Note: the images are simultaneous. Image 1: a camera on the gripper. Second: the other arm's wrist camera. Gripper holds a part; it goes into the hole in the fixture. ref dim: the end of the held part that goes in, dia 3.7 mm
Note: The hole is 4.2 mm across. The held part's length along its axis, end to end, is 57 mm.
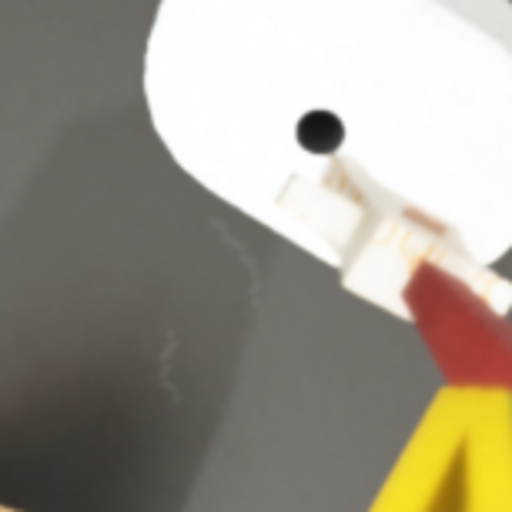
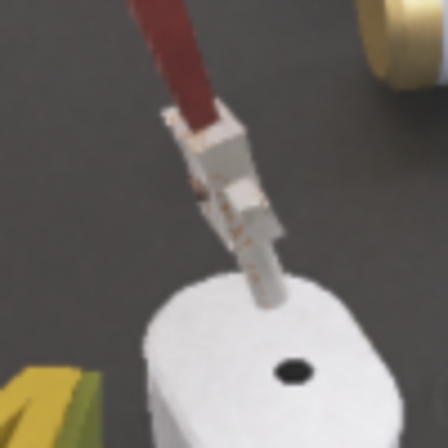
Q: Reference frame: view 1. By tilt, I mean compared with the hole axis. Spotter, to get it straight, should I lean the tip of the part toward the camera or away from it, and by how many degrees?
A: Toward the camera, 5°
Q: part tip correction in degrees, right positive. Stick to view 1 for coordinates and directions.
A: 18
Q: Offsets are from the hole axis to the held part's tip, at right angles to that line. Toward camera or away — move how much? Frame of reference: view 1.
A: 1 mm away from the camera.
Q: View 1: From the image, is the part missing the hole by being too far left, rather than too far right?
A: No
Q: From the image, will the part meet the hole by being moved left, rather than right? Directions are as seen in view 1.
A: Yes
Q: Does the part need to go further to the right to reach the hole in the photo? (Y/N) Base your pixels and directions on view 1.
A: N
